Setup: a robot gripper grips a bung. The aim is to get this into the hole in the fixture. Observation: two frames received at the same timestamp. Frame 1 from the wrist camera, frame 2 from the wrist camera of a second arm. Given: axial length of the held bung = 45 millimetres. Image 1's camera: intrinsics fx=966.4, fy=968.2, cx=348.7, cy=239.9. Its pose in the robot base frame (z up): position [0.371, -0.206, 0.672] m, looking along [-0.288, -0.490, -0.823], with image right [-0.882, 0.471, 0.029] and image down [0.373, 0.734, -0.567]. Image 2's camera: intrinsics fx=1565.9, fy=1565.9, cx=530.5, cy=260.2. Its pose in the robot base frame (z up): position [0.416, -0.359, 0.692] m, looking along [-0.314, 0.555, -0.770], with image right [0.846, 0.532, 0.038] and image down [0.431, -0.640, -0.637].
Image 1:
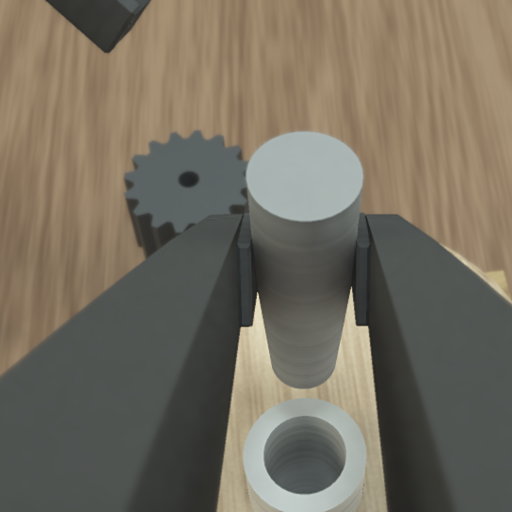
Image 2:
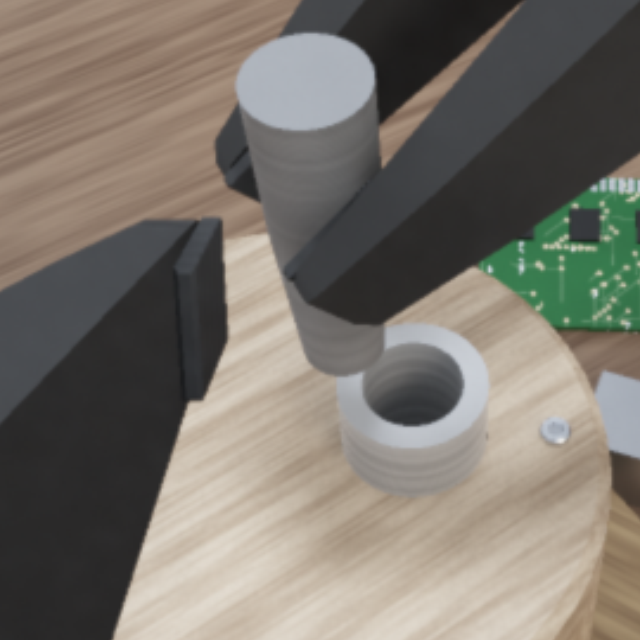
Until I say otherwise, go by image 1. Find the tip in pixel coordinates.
[303, 360]
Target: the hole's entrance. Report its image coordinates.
[304, 454]
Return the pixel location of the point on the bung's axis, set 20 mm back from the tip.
[304, 289]
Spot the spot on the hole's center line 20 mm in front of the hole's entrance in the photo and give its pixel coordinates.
[303, 401]
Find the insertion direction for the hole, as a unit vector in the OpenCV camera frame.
[-0.03, 0.57, 0.82]
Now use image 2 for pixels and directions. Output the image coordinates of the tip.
[344, 342]
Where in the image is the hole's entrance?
[413, 383]
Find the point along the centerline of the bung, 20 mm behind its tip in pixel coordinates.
[329, 238]
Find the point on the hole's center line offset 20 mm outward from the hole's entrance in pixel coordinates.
[409, 290]
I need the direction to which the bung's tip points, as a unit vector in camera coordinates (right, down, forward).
[0.00, 0.63, 0.77]
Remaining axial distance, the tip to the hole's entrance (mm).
15 mm
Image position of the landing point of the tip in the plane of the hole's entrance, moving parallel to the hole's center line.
[350, 413]
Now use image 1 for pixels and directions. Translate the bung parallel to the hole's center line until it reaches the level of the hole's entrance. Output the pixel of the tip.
[304, 402]
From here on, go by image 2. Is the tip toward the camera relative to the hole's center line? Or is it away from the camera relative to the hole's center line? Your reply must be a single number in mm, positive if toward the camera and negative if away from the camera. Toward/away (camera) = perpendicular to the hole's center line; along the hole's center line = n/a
4
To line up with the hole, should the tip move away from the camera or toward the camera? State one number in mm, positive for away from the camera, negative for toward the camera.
4
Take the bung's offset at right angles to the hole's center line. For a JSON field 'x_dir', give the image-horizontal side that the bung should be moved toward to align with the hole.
right
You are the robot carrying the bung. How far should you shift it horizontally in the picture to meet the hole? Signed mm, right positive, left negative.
+8 mm
